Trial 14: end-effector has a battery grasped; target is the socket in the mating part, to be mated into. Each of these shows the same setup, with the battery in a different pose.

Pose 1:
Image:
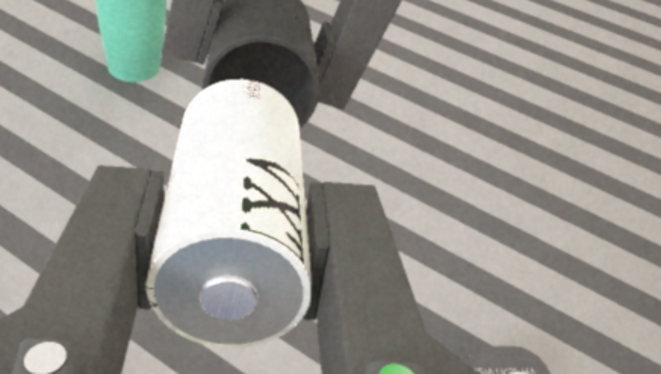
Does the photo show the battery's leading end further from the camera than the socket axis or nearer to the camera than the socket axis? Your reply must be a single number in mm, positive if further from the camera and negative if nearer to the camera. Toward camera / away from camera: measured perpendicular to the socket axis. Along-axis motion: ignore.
0
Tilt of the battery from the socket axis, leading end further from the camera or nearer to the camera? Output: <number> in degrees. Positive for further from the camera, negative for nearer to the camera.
0
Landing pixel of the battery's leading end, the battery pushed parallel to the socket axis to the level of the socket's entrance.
[243, 90]

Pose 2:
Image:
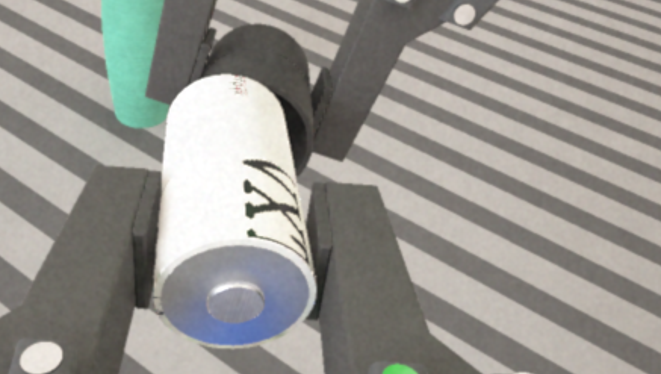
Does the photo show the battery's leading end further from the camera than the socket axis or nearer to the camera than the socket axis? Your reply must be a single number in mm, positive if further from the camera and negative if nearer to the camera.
-4
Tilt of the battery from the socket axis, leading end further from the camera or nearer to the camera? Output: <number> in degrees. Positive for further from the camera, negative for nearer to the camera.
-6
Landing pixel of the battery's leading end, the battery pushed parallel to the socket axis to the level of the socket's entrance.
[226, 122]

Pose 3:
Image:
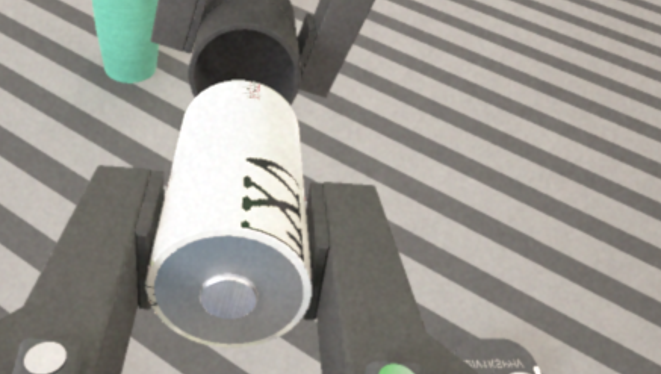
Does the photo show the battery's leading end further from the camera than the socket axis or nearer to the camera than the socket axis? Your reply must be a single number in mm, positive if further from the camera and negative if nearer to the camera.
0
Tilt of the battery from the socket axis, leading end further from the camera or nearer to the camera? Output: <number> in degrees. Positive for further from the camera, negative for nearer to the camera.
0
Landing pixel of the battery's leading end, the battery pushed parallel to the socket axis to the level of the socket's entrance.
[244, 78]

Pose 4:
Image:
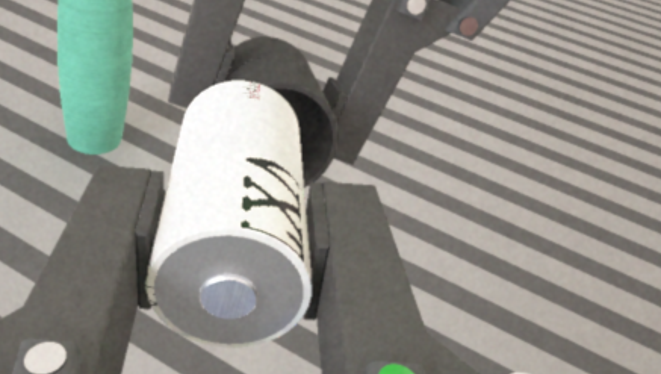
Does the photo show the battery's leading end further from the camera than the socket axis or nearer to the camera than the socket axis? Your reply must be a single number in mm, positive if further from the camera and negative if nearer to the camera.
-7
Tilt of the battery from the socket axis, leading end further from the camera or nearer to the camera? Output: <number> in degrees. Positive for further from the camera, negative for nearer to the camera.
-6
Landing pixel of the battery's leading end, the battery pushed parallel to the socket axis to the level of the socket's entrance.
[239, 120]

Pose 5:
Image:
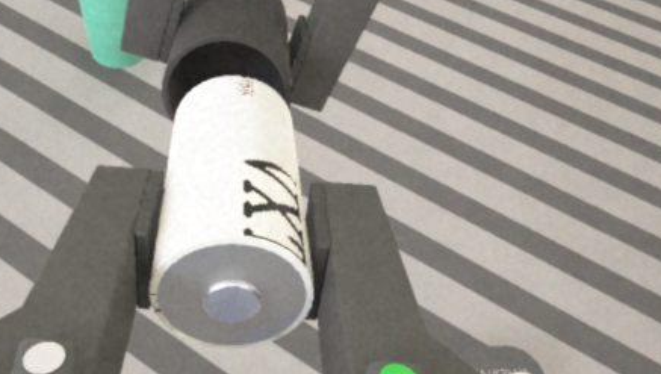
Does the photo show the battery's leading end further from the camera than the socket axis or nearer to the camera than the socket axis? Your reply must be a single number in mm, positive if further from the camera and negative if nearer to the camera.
4
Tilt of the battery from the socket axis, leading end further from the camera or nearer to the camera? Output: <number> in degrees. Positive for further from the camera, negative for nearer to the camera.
0
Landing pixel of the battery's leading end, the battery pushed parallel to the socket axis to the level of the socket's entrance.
[234, 111]

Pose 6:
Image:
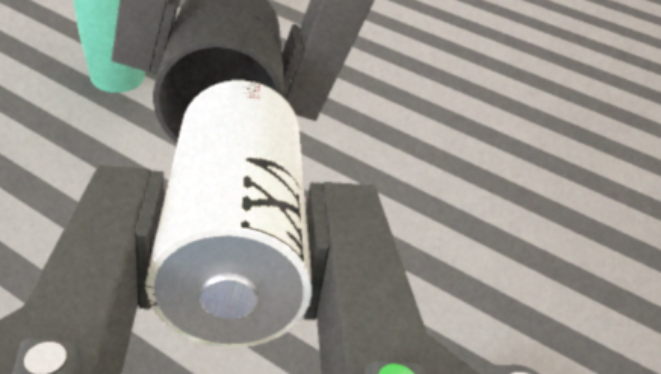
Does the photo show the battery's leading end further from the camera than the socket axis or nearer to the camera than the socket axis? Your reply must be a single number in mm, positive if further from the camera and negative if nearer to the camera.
5
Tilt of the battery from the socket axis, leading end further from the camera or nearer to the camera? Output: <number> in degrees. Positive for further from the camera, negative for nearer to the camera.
0
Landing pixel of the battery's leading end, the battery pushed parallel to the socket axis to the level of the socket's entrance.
[241, 124]

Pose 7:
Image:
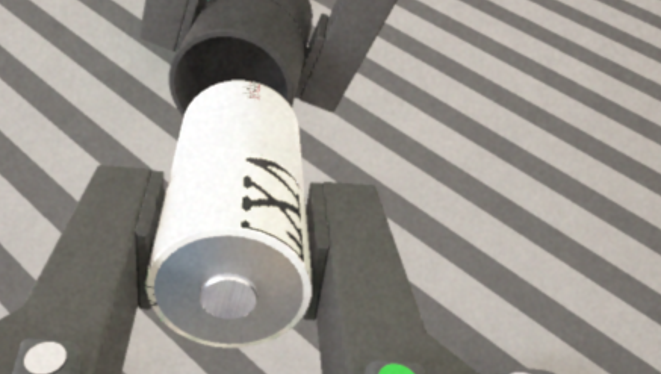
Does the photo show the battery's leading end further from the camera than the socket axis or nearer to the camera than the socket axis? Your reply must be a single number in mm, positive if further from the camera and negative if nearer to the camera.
4
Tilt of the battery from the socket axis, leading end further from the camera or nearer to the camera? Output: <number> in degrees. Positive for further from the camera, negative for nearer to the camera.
7
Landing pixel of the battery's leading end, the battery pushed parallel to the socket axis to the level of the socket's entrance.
[248, 111]

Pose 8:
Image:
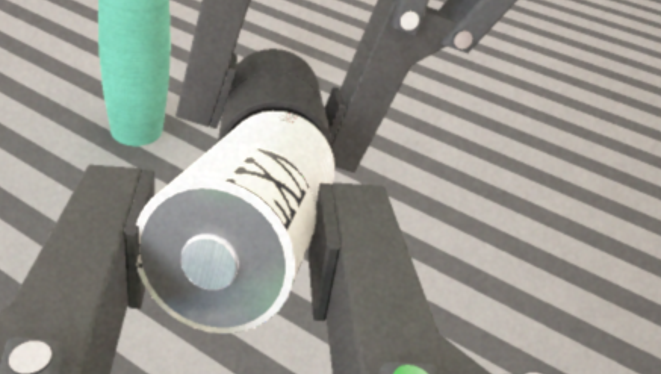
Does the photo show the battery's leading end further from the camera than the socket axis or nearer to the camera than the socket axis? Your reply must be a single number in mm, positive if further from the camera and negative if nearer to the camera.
-5
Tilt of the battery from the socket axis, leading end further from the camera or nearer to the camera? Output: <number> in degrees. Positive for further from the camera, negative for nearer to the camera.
12
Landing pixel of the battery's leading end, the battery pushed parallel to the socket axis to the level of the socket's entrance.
[276, 138]
